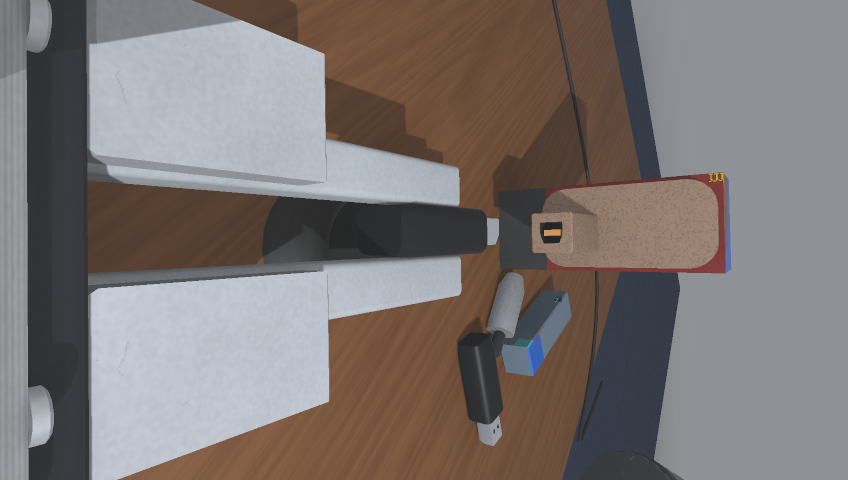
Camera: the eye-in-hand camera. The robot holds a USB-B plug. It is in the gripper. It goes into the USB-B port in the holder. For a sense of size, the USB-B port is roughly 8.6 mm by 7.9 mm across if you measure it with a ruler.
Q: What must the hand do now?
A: It's lined up and straight, so guide it straight in.
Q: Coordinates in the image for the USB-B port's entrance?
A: [551, 232]
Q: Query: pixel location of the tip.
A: [486, 232]
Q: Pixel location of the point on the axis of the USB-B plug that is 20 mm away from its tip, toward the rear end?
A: [448, 231]
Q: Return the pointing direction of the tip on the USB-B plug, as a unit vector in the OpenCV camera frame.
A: [0.59, 0.00, 0.81]
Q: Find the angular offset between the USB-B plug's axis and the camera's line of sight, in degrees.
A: 29 degrees
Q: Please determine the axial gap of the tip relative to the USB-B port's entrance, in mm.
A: 48.1 mm
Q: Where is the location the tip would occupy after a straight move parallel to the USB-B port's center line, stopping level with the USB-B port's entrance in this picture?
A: [550, 233]
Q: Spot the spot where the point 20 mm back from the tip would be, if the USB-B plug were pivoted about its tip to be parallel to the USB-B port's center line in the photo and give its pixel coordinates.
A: [448, 231]
